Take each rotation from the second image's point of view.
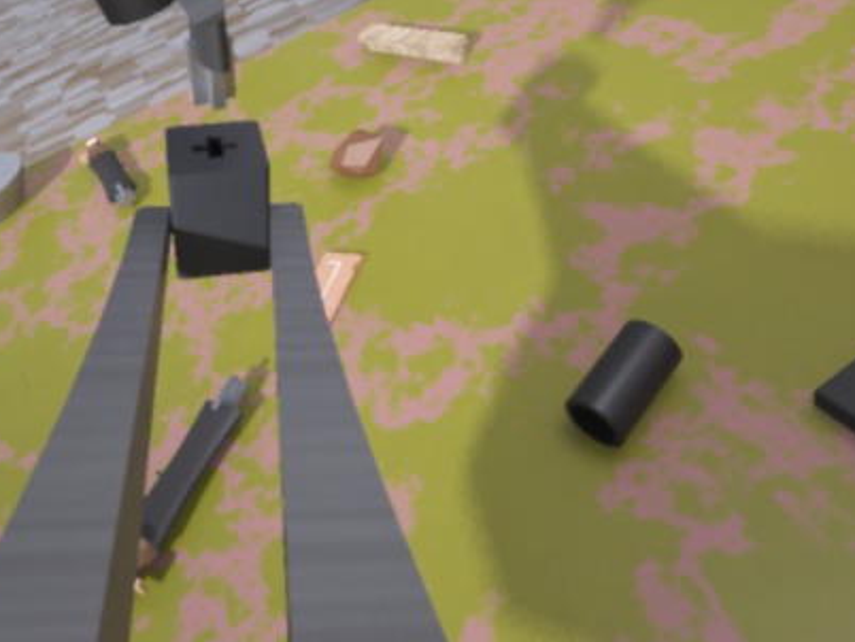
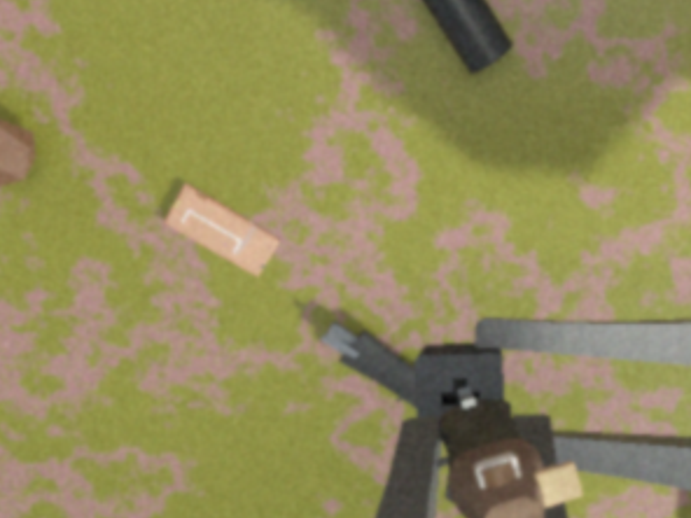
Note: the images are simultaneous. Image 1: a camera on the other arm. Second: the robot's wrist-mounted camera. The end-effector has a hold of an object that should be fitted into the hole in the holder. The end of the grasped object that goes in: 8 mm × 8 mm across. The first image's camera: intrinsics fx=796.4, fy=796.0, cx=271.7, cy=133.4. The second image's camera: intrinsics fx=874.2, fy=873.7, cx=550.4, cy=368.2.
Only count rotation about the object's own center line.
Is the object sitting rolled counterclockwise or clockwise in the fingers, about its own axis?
counterclockwise
